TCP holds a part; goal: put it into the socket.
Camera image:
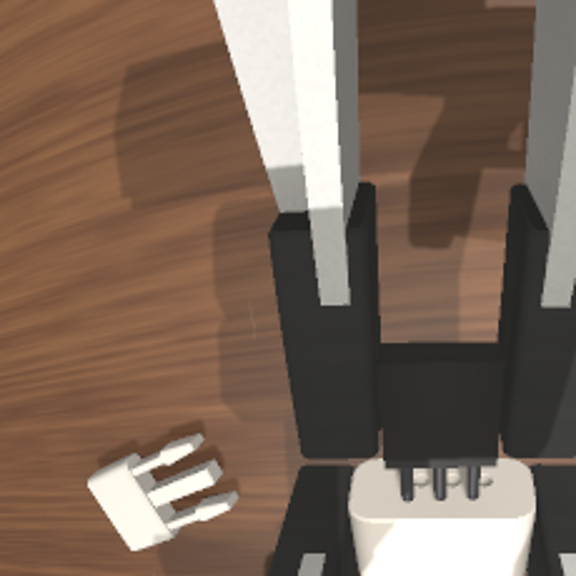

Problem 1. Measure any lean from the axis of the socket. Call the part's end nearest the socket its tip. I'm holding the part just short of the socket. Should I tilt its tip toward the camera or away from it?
Away from the camera.
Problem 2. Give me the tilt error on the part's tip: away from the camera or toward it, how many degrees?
Toward the camera, 3.0°
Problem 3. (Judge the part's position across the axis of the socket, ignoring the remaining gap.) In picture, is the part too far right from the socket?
No
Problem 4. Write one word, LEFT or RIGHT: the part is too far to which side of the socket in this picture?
LEFT
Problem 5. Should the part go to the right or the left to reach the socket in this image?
The right
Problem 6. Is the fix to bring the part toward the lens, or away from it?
Away from the lens, 4.3 mm.
